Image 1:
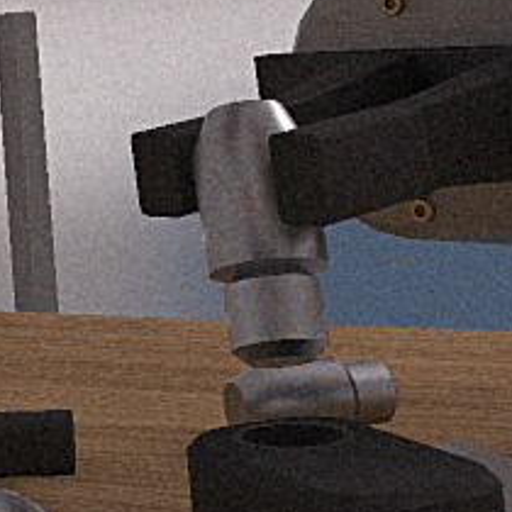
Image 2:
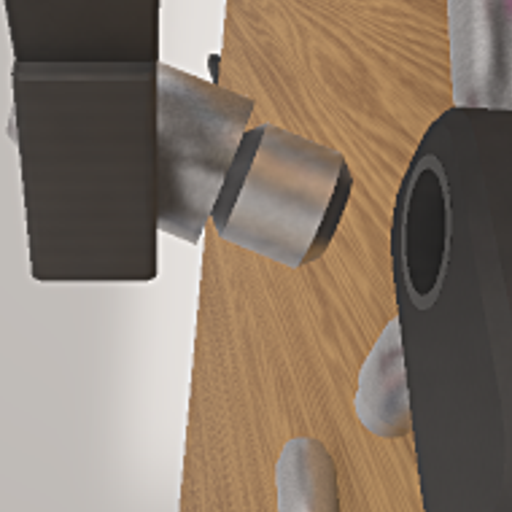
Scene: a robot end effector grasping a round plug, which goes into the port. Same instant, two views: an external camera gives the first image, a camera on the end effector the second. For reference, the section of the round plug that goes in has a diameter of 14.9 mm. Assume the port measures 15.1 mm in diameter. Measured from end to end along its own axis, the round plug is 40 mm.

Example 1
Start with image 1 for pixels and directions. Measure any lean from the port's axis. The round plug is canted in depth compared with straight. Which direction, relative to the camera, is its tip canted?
Toward the camera

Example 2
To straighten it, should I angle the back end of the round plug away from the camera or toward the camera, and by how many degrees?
Toward the camera, 19 degrees

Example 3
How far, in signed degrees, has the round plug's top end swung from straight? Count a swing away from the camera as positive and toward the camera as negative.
+19°

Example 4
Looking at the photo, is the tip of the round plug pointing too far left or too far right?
It's pointing too far right.

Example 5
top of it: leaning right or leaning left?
left

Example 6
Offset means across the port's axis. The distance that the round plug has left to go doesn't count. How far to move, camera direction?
1.0 mm toward the camera.

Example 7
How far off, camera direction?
1.0 mm too far from the camera.

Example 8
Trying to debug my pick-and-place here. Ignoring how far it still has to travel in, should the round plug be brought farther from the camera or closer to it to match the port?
Closer
